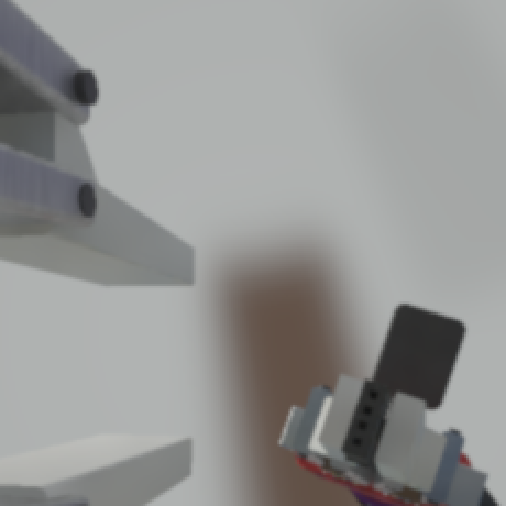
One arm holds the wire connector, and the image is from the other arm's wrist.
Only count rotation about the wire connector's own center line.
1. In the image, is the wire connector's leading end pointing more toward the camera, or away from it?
Toward
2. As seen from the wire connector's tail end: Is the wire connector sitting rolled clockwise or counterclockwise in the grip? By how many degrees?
0°
